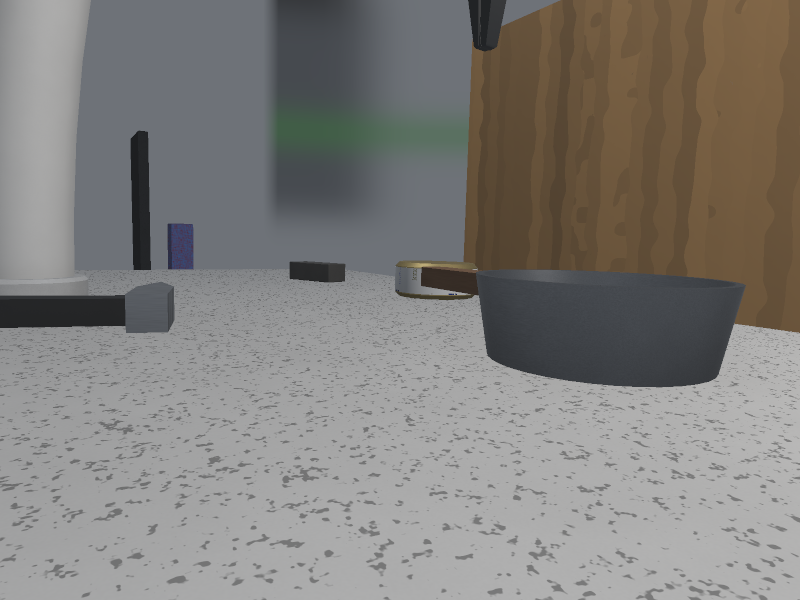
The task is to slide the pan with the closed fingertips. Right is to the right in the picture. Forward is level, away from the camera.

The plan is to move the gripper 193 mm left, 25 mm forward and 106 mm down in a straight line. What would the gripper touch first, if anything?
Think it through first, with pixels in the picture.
Path of the gripper's tip: (485, 48) to (168, 226)
Height above the table: 169 mm to 62 mm
Nothing is in the way.
Answer: Nothing
